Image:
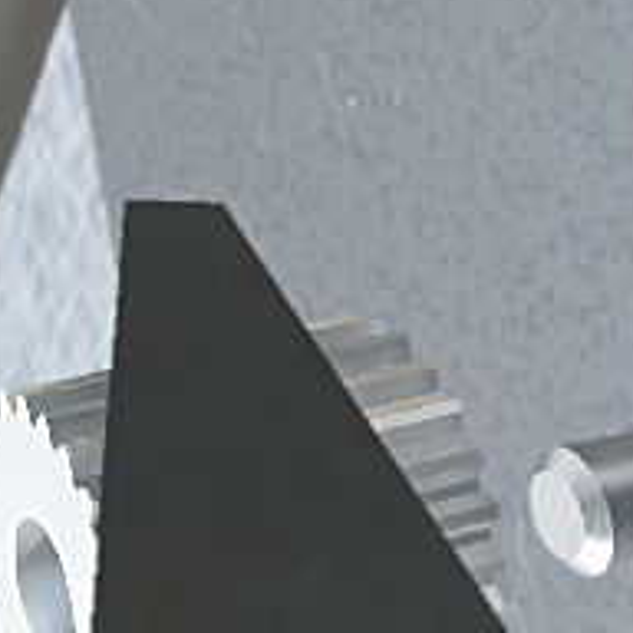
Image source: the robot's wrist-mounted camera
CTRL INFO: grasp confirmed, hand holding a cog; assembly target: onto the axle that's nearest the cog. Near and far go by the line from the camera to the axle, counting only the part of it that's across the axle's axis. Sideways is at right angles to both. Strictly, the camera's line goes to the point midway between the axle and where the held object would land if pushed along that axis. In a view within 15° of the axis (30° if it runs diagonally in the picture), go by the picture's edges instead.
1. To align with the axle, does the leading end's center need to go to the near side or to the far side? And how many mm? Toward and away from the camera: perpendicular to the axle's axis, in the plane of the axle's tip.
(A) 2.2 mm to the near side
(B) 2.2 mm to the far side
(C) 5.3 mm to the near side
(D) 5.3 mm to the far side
B

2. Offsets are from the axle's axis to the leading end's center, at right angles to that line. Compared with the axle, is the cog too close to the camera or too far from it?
Too close

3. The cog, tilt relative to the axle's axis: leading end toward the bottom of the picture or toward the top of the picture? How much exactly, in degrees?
0°
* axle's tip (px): [557, 515]
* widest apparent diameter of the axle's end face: 93 px
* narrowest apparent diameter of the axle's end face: 47 px
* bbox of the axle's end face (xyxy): [530, 470, 584, 560]
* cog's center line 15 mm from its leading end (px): [176, 557]
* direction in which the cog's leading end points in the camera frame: [0.92, -0.12, 0.36]
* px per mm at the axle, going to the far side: 8.5
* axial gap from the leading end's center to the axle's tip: 11.7 mm
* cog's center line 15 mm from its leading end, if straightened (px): [176, 557]
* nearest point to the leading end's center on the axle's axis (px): [397, 558]
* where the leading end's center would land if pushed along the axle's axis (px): [558, 458]
